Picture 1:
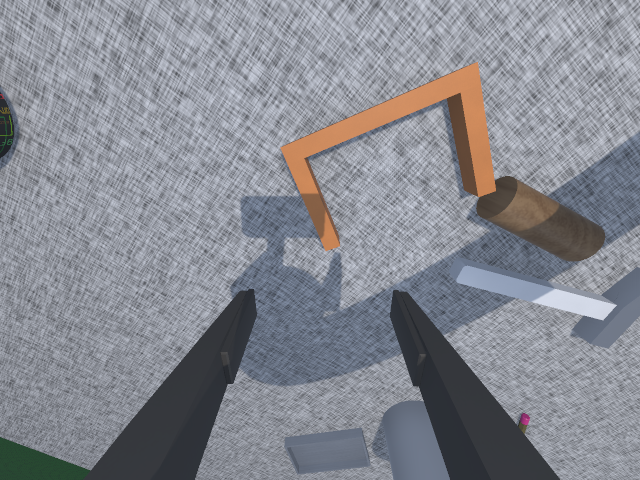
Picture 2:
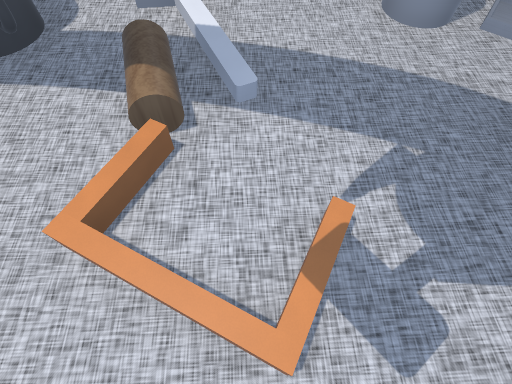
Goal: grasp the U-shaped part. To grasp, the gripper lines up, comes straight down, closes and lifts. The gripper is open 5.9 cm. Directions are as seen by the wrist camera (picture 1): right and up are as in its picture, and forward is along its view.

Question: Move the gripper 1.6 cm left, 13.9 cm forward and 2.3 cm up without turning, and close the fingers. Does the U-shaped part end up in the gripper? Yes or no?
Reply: No

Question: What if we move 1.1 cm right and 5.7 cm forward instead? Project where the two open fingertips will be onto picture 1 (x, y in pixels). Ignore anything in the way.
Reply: (294, 281) and (385, 282)
